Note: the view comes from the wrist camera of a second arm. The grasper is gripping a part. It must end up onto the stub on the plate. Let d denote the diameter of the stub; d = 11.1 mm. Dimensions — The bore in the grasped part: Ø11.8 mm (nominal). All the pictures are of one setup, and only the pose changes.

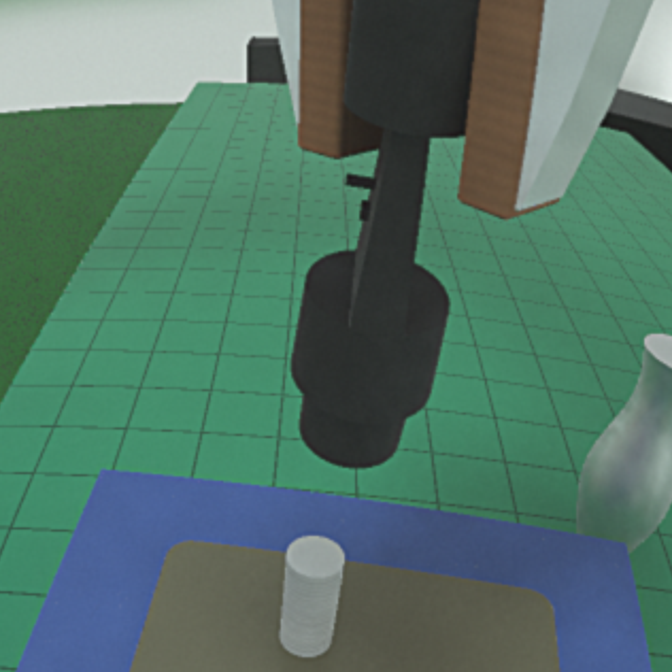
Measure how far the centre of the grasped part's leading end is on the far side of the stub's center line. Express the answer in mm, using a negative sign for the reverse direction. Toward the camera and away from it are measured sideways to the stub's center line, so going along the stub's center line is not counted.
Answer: 4.4
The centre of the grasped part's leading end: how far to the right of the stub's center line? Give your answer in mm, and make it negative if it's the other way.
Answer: 3.3
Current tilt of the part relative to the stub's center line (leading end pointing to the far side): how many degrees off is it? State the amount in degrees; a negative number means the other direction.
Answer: 10

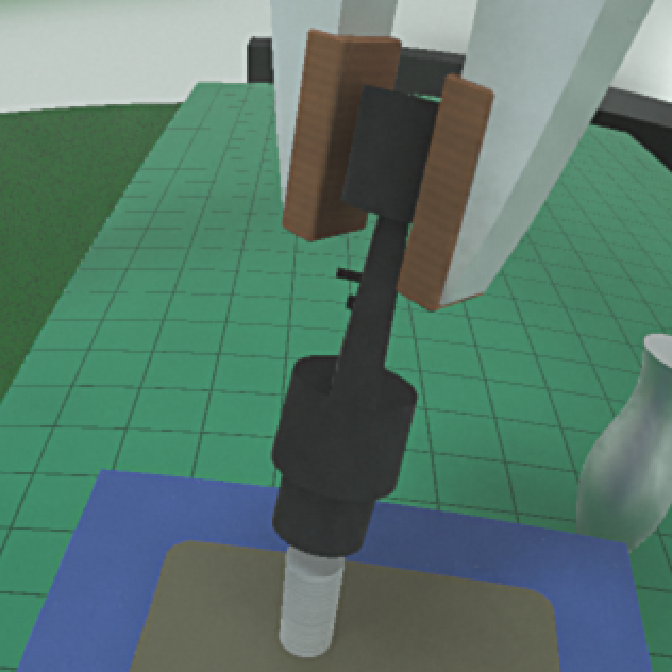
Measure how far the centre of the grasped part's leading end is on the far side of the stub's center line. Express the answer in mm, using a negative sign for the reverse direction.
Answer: -0.2
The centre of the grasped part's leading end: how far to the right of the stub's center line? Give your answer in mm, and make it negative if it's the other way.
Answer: -0.1
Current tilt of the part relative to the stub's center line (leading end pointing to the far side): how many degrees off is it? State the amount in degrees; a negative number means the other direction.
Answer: -11

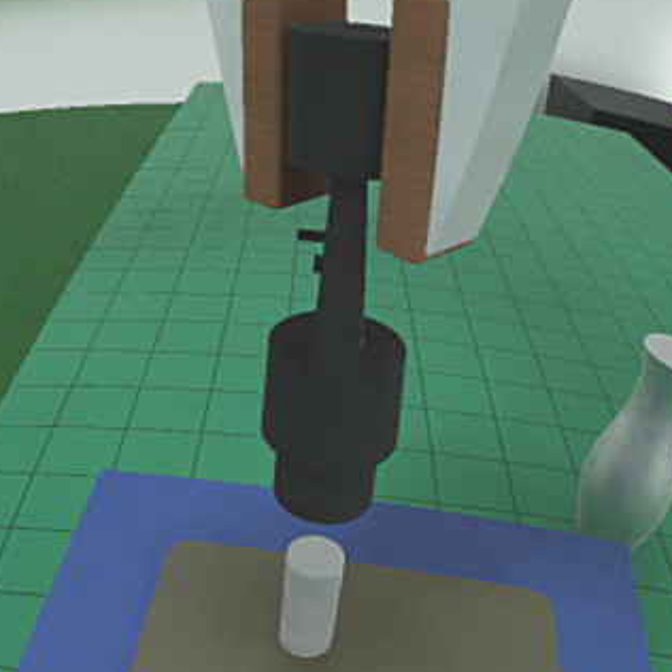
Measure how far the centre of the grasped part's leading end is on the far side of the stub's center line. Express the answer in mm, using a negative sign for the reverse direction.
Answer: 0.0
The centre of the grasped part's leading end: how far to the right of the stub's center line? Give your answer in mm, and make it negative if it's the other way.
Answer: 0.0
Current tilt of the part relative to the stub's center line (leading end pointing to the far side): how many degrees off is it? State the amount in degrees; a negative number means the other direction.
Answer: 0
